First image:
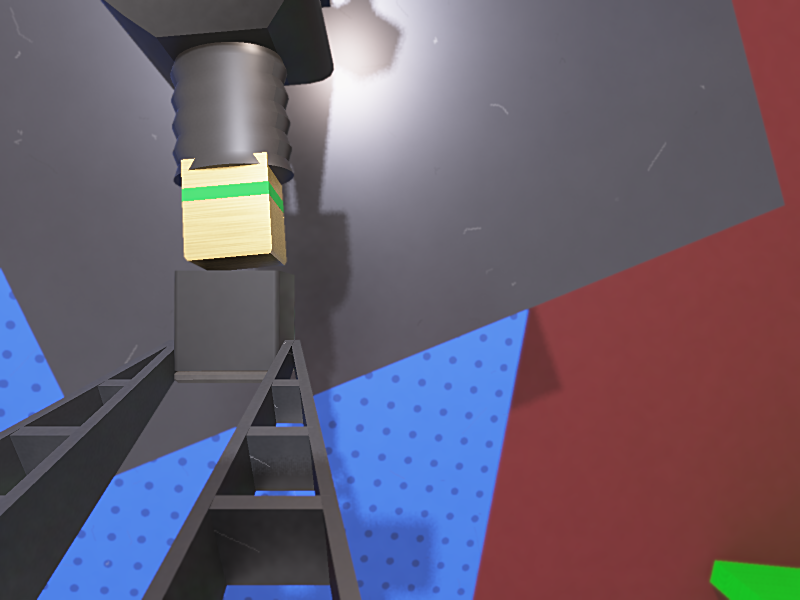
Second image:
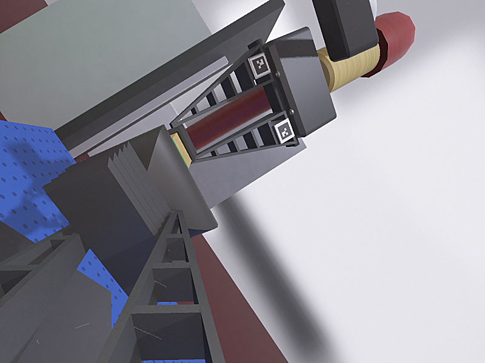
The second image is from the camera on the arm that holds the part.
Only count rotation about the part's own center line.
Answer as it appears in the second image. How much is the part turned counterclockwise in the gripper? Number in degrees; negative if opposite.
23
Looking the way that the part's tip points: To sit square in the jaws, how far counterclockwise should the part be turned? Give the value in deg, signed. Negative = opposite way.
-23
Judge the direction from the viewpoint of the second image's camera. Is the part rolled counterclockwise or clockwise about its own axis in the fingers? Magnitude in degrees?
23° counterclockwise
